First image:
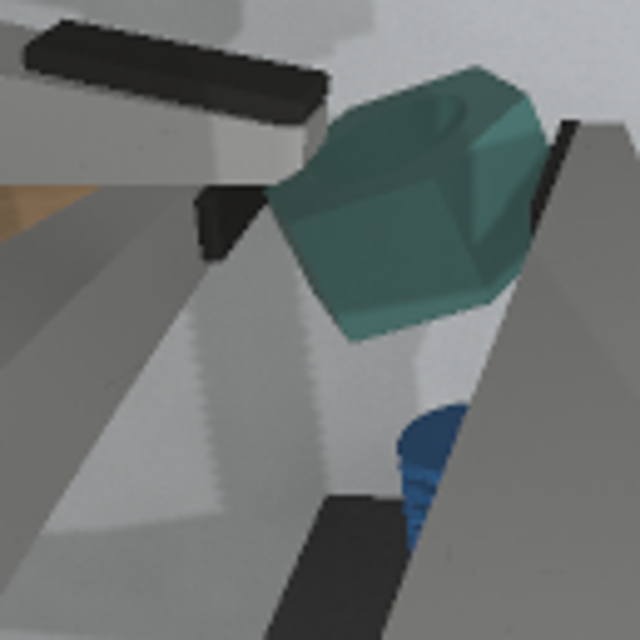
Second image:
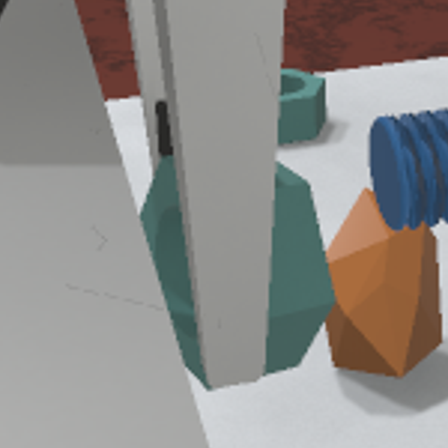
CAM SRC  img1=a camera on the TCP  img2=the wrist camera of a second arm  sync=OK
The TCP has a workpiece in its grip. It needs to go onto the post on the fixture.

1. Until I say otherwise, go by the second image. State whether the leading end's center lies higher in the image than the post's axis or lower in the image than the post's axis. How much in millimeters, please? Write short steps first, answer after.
Leading end at (275, 251), post at (383, 174)
Gap along the axis ≈ 16.1 mm
Pushed straight on, it lands at (392, 234)
Its miss has a component of 61.1 px toward the bottom of the picture
Scale that way ≈ 7.58 px/mm
Offset = 61.1 / 7.58 = 8.1 mm
Answer: lower, 8.1 mm

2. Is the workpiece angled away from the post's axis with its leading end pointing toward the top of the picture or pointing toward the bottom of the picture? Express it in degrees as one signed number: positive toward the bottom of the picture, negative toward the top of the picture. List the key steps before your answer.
Leading end at (275, 251)
10 mm back along its center line: (209, 266)
If it were straight, that would be at (201, 261)
The difference has a component of 4.6 px toward the bottom of the picture
At about 7.91 px/mm, that's 4.6 / 7.91 = 0.6 mm
Its back end leans asin(0.6 / 10) = 3° that way, so its leading end points toward the top of the picture
Answer: -3

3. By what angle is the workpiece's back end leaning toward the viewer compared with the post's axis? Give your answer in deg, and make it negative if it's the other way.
19
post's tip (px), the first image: (472, 436)
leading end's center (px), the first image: (443, 257)
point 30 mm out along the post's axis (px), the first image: (449, 151)
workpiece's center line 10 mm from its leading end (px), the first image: (402, 171)
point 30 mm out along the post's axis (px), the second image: (164, 203)
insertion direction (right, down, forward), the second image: [0.98, -0.10, 0.15]
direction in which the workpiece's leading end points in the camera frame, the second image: [0.88, -0.08, 0.47]
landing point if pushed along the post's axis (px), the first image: (455, 399)

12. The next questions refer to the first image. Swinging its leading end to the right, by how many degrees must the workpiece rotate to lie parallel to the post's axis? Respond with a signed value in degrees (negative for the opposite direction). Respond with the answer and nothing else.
-19

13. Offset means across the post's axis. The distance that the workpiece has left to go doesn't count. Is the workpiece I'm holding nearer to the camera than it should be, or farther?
It's farther than it should be.

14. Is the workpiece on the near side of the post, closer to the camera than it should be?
No
